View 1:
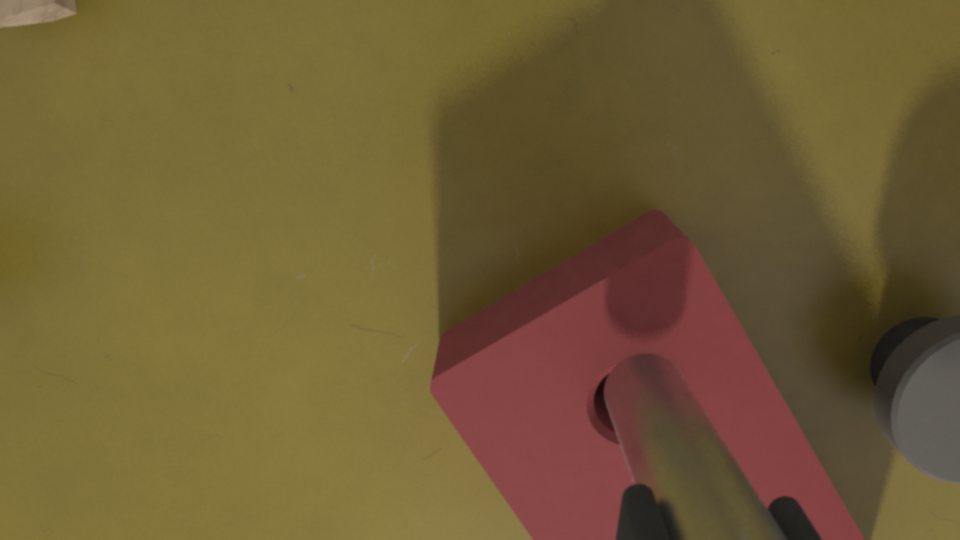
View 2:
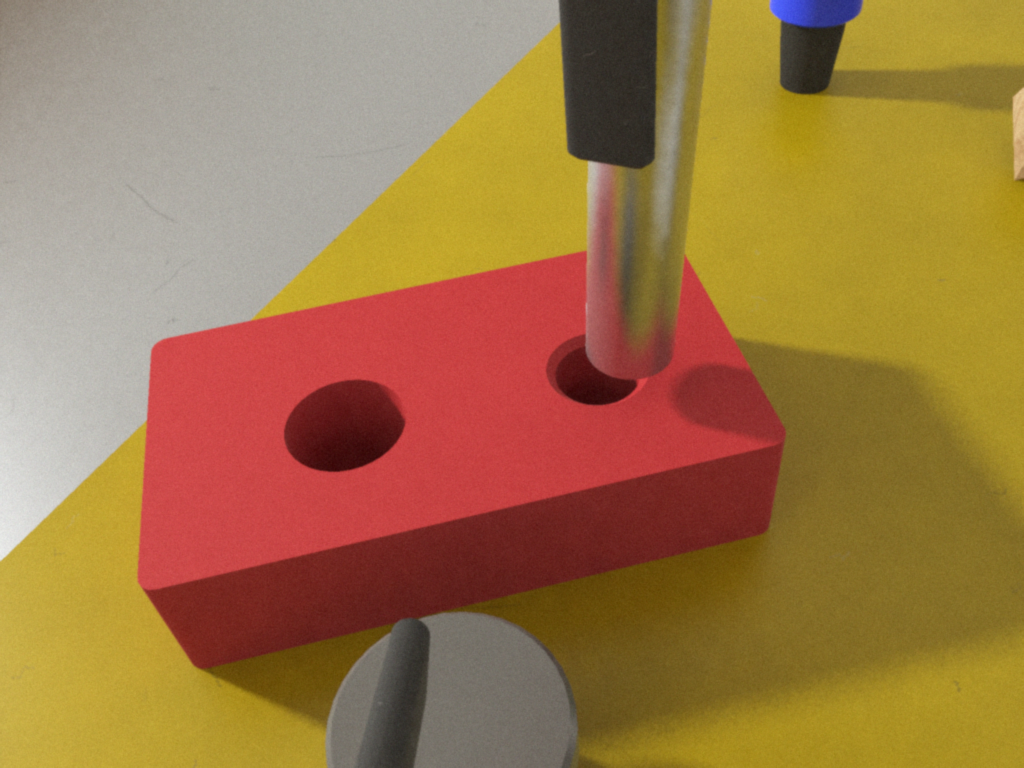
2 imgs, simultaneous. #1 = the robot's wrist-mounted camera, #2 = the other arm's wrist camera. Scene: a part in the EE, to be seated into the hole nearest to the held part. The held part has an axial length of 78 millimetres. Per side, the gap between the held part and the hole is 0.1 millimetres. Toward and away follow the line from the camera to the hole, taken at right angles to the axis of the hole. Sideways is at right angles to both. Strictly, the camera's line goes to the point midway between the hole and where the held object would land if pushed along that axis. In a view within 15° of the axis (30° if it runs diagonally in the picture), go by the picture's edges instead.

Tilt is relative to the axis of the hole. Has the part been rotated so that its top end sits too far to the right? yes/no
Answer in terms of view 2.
yes

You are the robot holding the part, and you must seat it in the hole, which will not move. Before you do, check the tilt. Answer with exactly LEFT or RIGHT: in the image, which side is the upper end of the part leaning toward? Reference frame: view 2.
RIGHT

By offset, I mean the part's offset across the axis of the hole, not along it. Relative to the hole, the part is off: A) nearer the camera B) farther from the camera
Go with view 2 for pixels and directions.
A

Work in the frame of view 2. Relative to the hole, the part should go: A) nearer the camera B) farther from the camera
B

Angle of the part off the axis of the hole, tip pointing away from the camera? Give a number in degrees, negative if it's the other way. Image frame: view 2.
1

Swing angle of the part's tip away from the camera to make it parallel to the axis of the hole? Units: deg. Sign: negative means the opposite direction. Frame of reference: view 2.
-1

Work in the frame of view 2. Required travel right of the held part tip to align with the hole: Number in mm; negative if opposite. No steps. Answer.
-6

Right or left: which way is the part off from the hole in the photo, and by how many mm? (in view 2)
Right, 6 mm

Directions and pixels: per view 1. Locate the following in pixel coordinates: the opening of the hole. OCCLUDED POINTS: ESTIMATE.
(633, 404)

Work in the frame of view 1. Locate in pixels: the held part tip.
(644, 391)

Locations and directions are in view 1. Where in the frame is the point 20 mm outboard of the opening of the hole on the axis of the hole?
(649, 448)

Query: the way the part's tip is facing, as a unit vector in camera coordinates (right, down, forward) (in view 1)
[0.01, -0.23, 0.97]

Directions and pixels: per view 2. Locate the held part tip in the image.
(629, 347)

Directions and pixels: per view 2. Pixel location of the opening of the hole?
(597, 368)

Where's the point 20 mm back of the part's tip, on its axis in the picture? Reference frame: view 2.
(634, 267)

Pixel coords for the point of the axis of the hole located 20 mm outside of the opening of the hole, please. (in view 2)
(595, 292)

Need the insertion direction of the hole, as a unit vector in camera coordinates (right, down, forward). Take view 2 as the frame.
[0.08, 0.69, 0.72]

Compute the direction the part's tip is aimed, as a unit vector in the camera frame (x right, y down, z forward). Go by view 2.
[0.05, 0.68, 0.73]

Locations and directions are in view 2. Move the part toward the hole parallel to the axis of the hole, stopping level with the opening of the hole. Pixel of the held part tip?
(629, 376)

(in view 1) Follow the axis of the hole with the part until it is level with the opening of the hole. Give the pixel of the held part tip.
(637, 376)

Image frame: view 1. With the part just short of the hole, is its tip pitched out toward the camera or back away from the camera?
Back away from the camera

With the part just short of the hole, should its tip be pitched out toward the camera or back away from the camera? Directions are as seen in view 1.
Out toward the camera
